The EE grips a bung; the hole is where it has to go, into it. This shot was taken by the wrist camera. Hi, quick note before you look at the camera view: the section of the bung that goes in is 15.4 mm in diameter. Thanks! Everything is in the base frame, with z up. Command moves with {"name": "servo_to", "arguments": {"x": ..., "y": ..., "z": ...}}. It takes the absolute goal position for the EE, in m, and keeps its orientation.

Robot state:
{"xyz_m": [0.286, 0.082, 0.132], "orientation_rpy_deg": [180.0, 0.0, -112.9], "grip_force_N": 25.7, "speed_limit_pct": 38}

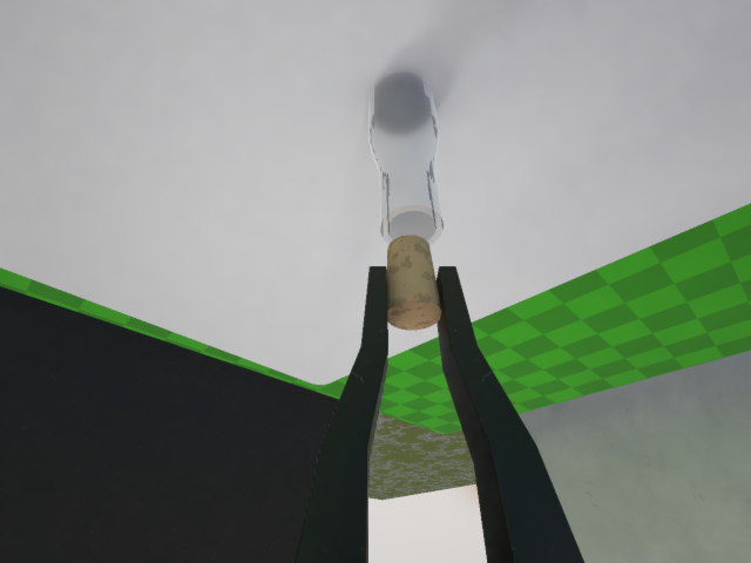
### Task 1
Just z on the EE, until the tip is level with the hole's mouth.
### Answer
{"name": "servo_to", "arguments": {"x": 0.286, "y": 0.082, "z": 0.128}}
